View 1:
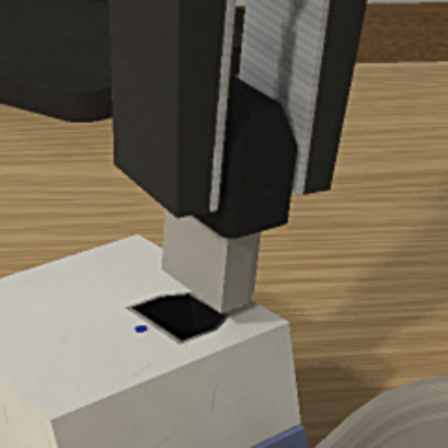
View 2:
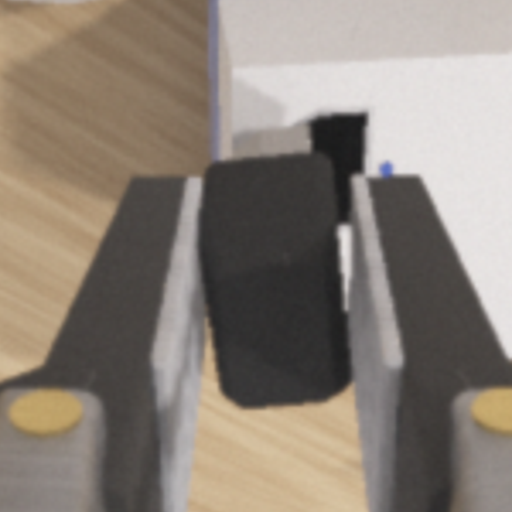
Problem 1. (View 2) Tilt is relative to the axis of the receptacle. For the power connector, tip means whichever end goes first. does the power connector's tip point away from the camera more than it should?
yes
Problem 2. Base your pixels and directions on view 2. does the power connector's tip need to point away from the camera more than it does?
no
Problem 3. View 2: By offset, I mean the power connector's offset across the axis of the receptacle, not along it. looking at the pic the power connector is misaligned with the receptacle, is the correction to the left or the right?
to the right
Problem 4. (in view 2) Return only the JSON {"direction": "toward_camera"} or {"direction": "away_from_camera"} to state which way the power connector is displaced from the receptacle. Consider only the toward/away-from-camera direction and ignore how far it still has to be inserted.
{"direction": "toward_camera"}
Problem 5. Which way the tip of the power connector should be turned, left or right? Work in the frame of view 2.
It should be turned to the left.
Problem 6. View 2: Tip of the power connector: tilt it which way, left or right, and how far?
4° to the left
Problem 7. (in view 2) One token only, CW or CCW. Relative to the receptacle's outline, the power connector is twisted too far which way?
CCW
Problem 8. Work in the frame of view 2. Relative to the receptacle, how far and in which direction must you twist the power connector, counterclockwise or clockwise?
Twist it 6° clockwise.
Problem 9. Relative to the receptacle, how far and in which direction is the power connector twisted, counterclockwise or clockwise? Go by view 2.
It's twisted 6° counterclockwise.
